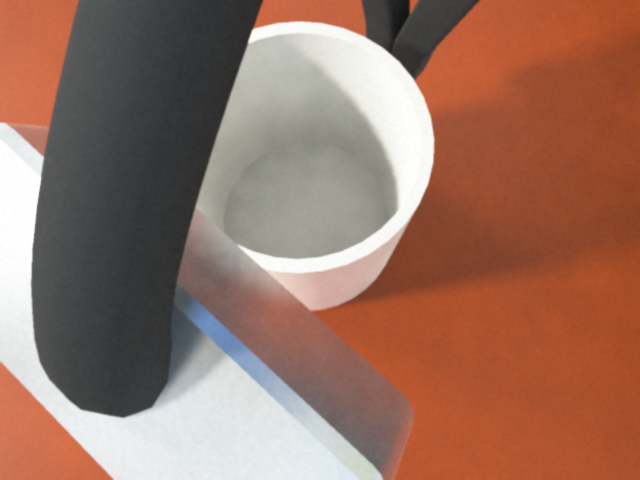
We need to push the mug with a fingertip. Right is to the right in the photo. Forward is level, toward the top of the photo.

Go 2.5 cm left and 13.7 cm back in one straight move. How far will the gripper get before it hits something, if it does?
About 1.8 cm
